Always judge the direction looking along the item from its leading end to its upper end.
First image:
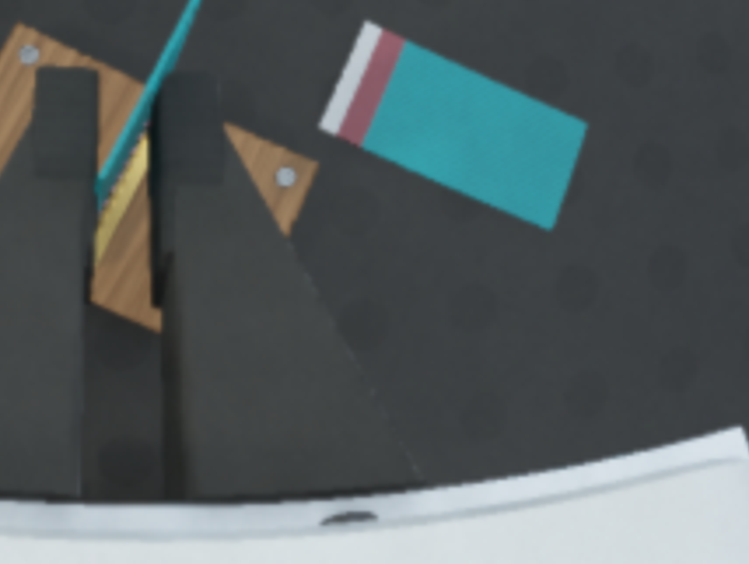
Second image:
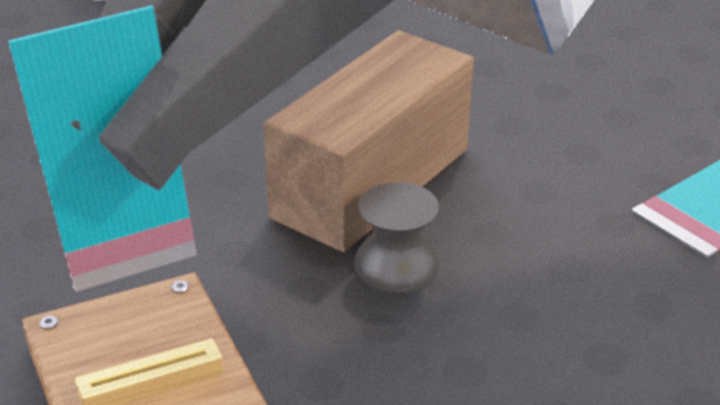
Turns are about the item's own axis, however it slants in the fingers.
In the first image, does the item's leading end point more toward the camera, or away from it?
Away
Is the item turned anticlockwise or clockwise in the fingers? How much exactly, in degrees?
25.1 deg anticlockwise
